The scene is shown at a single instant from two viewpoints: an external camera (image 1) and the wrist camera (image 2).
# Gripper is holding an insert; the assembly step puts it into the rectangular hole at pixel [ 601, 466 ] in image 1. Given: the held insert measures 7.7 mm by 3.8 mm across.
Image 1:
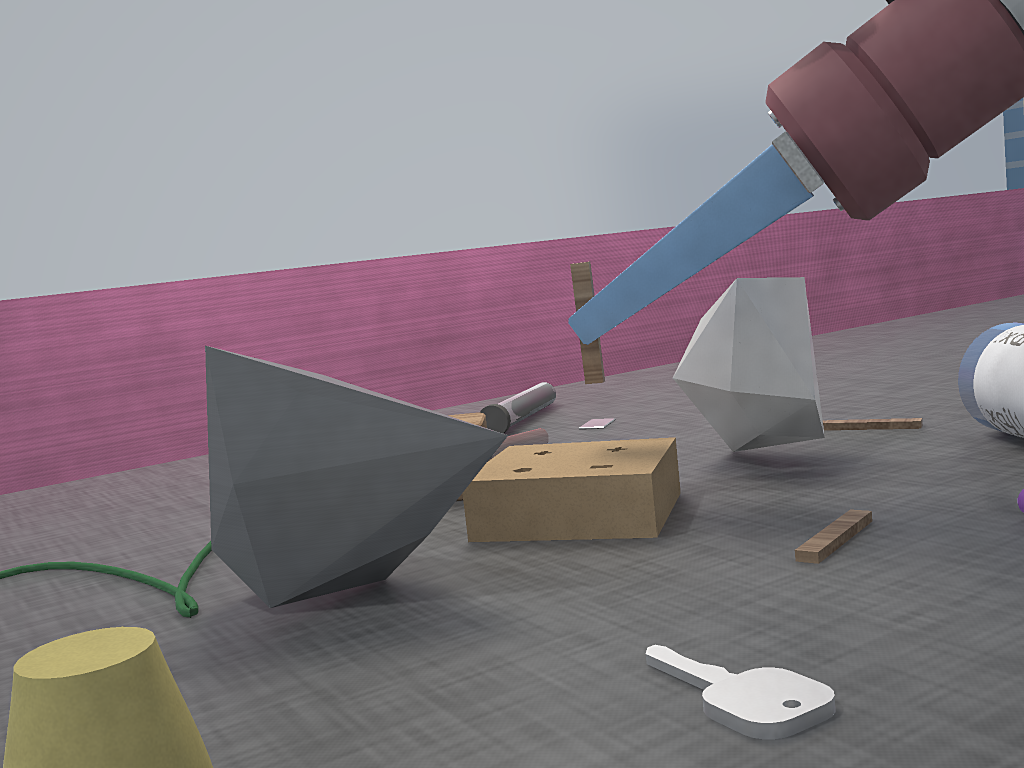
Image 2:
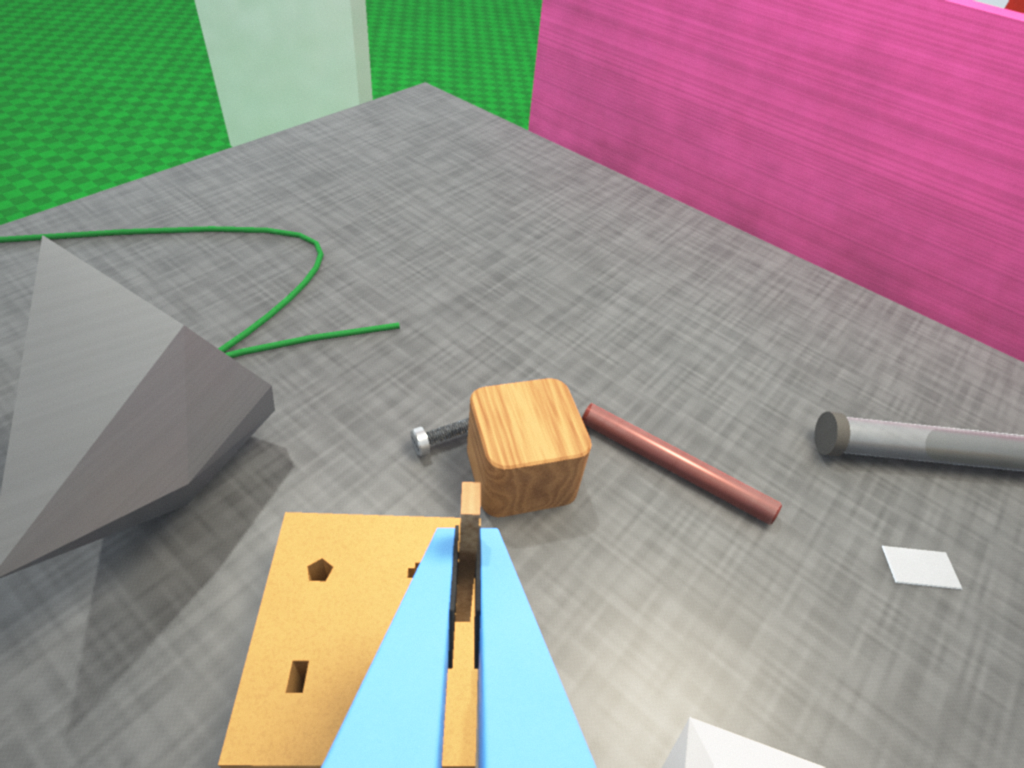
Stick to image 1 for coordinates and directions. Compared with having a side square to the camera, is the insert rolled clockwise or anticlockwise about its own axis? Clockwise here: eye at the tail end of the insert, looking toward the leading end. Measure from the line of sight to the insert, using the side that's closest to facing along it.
clockwise
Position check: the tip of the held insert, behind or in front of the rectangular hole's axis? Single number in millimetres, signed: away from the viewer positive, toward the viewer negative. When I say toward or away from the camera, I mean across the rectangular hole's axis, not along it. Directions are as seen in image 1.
45
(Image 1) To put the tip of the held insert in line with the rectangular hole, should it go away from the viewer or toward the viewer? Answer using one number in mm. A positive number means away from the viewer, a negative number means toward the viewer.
-45
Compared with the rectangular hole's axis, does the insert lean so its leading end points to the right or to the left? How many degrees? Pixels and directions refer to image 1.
right, 1°
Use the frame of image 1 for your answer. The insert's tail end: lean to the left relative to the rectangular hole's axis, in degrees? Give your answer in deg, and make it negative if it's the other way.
1
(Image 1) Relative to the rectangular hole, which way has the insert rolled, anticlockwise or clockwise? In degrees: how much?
0°
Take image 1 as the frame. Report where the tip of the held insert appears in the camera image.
[595, 382]
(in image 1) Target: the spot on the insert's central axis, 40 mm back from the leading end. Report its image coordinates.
[583, 286]
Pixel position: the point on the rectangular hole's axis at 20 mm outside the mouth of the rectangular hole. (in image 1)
[596, 414]
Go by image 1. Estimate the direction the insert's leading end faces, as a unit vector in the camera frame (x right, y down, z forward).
[0.13, 0.98, 0.12]
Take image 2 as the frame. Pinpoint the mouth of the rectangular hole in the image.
[297, 676]
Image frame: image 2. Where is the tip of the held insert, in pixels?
[463, 607]
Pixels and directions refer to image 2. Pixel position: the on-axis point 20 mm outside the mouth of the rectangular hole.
[284, 649]
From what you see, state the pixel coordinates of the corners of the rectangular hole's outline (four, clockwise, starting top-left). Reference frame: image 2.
[292, 660], [309, 660], [302, 693], [285, 693]
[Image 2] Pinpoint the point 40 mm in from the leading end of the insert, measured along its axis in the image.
[469, 523]
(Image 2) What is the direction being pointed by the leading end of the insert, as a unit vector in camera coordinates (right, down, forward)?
[-0.09, 0.70, 0.71]
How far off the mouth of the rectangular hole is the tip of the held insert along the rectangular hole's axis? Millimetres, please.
26 mm
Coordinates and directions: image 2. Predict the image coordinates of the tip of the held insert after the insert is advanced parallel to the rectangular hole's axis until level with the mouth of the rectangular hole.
[460, 645]
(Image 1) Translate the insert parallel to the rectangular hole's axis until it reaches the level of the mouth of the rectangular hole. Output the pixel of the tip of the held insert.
[601, 443]
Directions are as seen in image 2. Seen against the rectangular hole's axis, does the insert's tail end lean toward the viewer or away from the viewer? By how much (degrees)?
away, 1°
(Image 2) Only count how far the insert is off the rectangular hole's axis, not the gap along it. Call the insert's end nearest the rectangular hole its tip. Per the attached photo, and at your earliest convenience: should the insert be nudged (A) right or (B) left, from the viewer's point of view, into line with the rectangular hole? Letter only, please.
B
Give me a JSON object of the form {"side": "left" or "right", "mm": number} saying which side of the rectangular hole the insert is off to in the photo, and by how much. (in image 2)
{"side": "right", "mm": 45}
